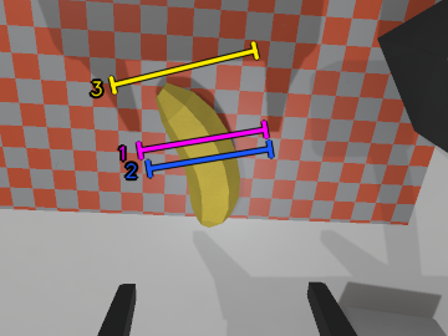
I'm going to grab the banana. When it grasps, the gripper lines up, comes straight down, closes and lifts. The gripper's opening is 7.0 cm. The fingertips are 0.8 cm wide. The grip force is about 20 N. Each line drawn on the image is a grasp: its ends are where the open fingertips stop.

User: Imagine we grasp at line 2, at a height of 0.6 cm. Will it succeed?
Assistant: Yes.
